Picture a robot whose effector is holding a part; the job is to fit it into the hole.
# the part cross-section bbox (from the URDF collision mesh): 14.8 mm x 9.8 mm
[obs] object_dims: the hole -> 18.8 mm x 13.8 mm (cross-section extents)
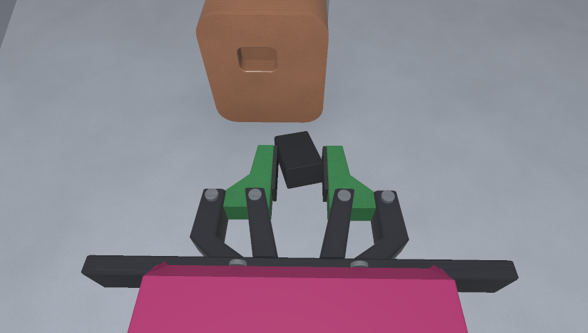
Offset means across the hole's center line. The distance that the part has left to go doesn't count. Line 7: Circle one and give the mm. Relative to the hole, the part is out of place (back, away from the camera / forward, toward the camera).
Back, away from the camera, 4 mm

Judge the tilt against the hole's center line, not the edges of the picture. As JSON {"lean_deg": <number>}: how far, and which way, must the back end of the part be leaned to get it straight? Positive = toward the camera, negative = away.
{"lean_deg": -17}

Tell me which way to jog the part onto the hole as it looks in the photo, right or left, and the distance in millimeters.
Left, 19 millimeters

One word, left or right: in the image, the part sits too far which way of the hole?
right

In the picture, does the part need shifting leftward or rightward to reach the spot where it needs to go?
It needs shifting leftward.

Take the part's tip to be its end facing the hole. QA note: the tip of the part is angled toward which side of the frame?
Left

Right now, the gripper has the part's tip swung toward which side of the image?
Left
